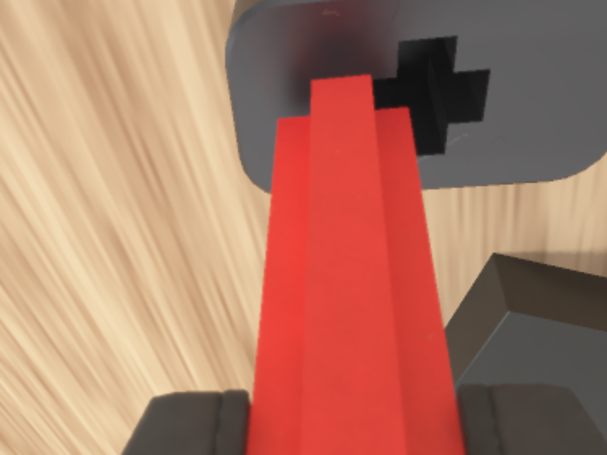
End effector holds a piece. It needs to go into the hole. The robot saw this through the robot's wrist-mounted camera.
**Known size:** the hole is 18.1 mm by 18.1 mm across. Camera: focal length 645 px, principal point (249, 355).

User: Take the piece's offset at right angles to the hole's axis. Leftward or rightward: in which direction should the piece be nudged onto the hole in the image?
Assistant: Rightward
